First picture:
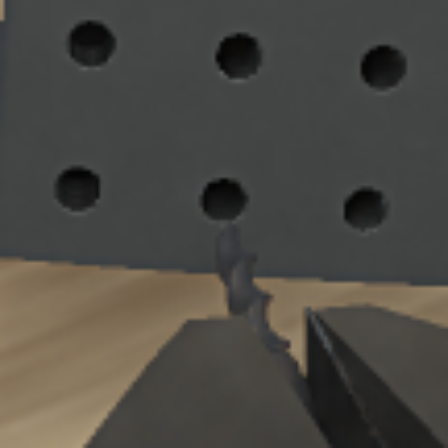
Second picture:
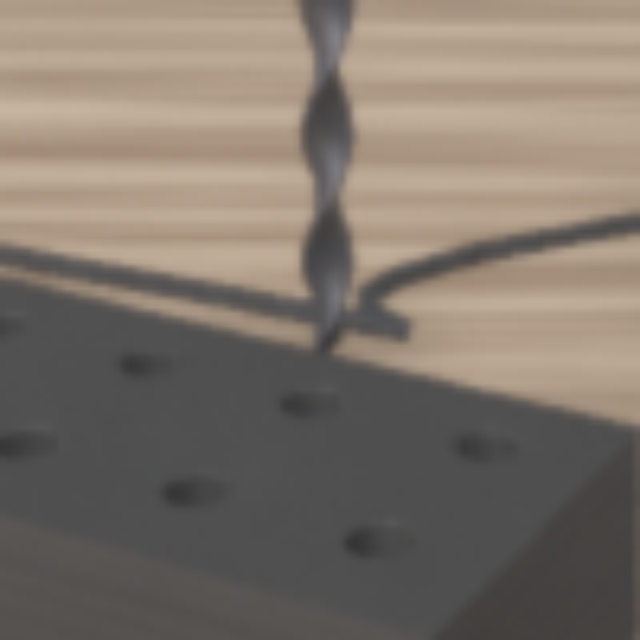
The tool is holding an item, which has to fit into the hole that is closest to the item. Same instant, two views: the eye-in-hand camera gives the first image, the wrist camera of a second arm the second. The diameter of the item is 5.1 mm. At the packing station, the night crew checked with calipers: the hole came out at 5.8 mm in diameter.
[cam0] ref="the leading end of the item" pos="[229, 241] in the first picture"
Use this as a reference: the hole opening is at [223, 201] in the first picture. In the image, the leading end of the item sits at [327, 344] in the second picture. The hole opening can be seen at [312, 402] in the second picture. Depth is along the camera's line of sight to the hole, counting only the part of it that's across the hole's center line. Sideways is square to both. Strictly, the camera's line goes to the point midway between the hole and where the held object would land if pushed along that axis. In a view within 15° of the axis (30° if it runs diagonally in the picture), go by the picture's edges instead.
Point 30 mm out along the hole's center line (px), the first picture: [256, 276]
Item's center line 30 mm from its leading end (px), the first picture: [262, 337]
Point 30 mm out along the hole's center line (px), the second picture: [303, 104]
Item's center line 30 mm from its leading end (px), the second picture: [326, 43]
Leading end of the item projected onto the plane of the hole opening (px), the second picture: [328, 383]
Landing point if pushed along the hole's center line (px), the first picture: [226, 232]

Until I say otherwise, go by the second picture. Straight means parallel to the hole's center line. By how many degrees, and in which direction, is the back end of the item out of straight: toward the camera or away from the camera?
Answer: 2°, away from the camera

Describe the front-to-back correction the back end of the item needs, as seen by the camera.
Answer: Leaning toward the camera

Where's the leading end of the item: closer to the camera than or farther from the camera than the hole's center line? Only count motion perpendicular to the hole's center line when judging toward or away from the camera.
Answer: Farther
